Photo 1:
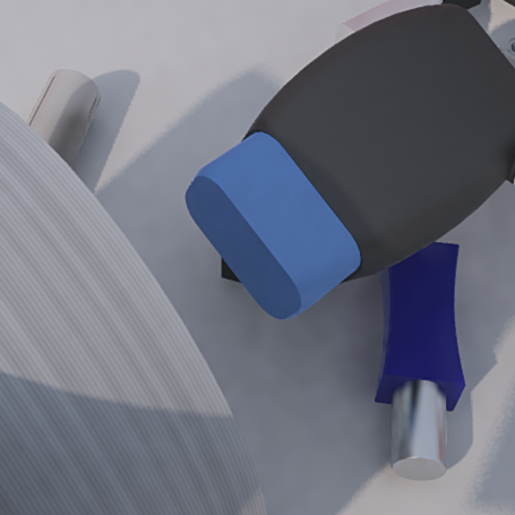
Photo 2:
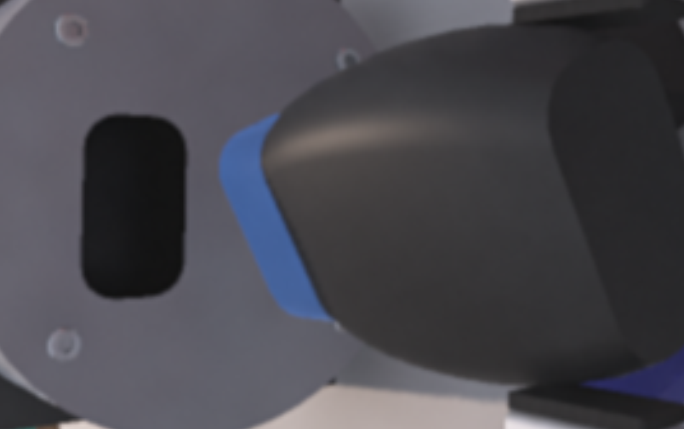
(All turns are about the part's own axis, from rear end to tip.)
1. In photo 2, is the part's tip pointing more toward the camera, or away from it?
away
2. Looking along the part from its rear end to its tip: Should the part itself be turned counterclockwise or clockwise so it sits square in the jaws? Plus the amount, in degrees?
clockwise, 26.3°
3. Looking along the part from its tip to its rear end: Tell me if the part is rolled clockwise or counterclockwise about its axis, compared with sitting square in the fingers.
clockwise
